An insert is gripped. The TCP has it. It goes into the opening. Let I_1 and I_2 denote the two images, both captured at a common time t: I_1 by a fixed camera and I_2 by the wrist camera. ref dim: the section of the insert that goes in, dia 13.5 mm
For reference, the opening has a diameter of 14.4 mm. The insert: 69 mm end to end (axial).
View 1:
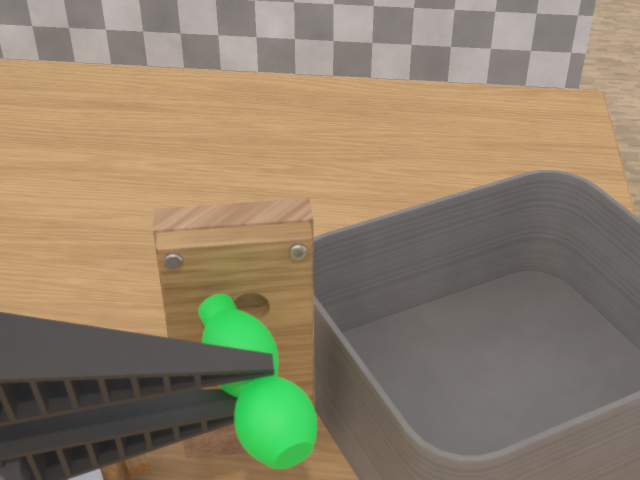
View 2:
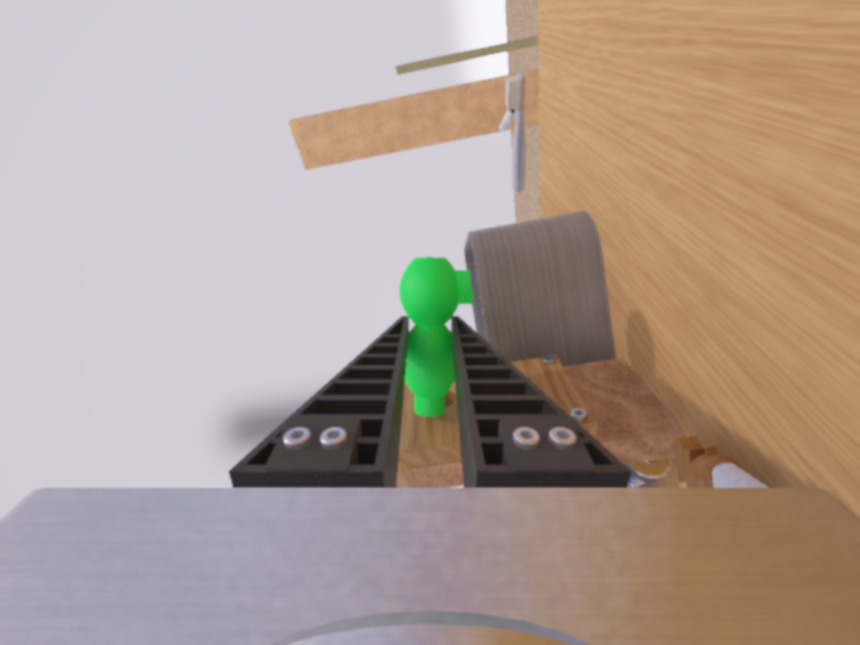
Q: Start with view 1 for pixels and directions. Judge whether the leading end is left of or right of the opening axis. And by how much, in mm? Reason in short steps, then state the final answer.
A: Leading end at (214, 305), opening at (250, 307)
Gap along the axis ≈ 3.3 mm
Pushed straight in, it lands at (214, 299)
Its miss has a component of 35.7 px left
Scale that way ≈ 2.66 px/mm
Offset = 35.7 / 2.66 = 13.4 mm
So: left, 13.4 mm
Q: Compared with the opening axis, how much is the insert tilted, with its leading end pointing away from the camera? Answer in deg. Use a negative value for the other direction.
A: -10
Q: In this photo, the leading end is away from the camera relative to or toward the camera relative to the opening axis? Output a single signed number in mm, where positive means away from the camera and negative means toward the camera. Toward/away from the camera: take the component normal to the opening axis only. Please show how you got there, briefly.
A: View 1: leading end at (214, 305), opening at (250, 307)
View 2: leading end at (429, 412), opening at (442, 398)
Let g be the gap along the axis, d the offset away from view 1's camera, and s the offset to the right in view 1
s ≈ -13.4 mm
In view 1 it looks -2.0 mm out along the axis: 0.67 g + 0.74 d + 0.02 s = -2.0
In view 2 it looks -6.7 mm across the axis (right is positive): 0.99 d + 0.1 s = -6.7
Solving: g = 3.4 mm, d = -5.4 mm
So: -5.4
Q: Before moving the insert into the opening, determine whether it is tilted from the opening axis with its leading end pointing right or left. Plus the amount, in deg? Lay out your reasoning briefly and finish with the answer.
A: Leading end at (214, 305)
50 mm back along its center line: (270, 411)
If it were straight, that would be at (218, 407)
The difference has a component of 51.5 px right
At about 2.99 px/mm, that's 51.5 / 2.99 = 17.2 mm
Its rear end leans asin(17.2 / 50) = 20° that way, so its leading end points left
So: left, 20 degrees
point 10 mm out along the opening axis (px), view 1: (252, 326)
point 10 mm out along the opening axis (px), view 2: (438, 381)
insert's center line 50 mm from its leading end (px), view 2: (430, 300)
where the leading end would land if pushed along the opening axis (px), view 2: (431, 417)
